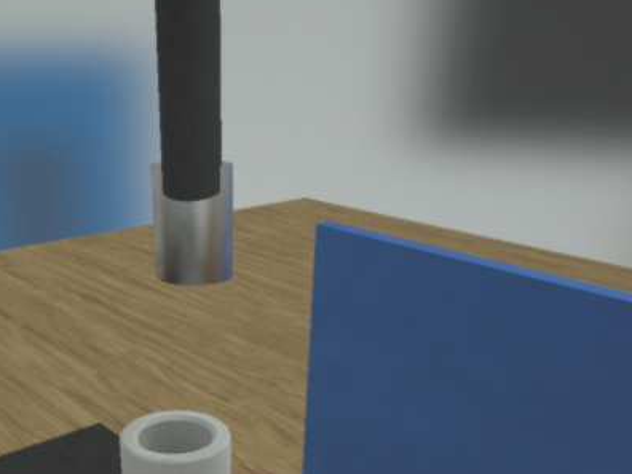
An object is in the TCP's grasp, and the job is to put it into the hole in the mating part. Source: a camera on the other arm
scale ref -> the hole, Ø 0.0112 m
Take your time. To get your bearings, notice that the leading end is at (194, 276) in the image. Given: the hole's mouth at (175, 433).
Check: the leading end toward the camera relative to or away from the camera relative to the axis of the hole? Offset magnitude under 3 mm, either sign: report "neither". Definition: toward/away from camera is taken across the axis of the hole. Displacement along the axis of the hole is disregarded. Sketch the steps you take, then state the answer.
Leading end at (194, 276), hole at (175, 433)
Gap along the axis ≈ 22.4 mm
Pushed straight in, it lands at (197, 419)
Its miss has a component of 13.5 px away from the camera
Scale that way ≈ 3.01 px/mm
Offset = 13.5 / 3.01 = 4.5 mm
Answer: Away

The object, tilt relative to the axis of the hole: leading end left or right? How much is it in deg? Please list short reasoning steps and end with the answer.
Leading end at (194, 276)
30 mm back along its center line: (188, 34)
If it were straight, that would be at (189, 33)
The difference has a component of 0.8 px left
At about 8.18 px/mm, that's 0.8 / 8.18 = 0.1 mm
Its tail end leans asin(0.1 / 30) = 0° that way
Answer: 0°

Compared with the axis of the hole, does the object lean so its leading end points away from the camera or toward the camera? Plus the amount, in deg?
3° toward
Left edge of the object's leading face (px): (157, 277)
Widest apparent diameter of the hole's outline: 75 px
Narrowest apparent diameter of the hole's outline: 35 px
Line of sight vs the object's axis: 77°
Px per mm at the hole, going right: 6.7
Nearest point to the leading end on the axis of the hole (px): (169, 286)
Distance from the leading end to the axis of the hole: 5.6 mm
